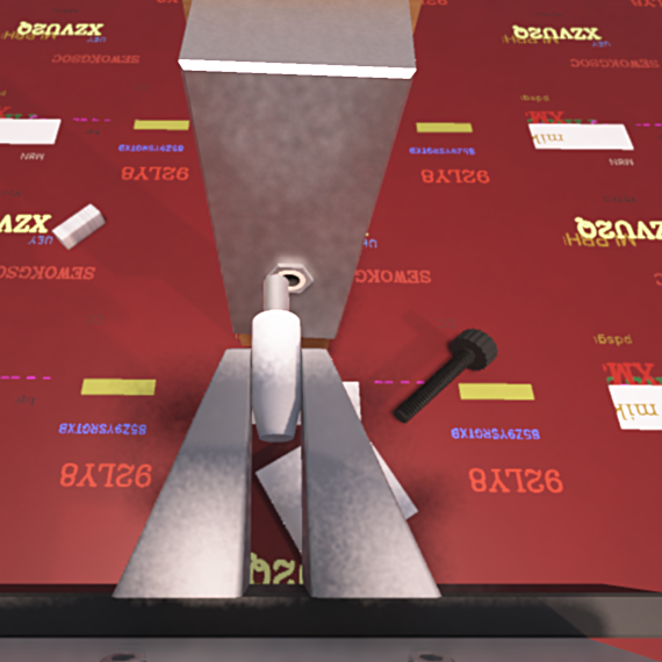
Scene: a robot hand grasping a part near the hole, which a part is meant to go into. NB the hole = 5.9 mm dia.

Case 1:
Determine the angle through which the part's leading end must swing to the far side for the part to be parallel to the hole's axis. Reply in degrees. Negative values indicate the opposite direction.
0

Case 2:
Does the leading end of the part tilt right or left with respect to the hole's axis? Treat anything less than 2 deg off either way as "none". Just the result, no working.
Left

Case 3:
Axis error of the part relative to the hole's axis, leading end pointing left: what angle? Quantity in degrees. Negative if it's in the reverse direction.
3

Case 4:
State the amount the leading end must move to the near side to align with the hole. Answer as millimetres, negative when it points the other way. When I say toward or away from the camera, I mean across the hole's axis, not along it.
-19

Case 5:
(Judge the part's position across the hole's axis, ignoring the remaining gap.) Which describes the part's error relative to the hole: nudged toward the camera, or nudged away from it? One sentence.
It's nudged toward the camera.
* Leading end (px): (276, 279)
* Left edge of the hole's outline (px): (279, 279)
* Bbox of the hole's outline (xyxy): [279, 273, 300, 287]
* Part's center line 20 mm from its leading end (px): (276, 362)
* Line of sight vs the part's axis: 53 deg
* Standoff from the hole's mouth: 14 mm
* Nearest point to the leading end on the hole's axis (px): (287, 324)
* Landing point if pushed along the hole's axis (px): (279, 229)
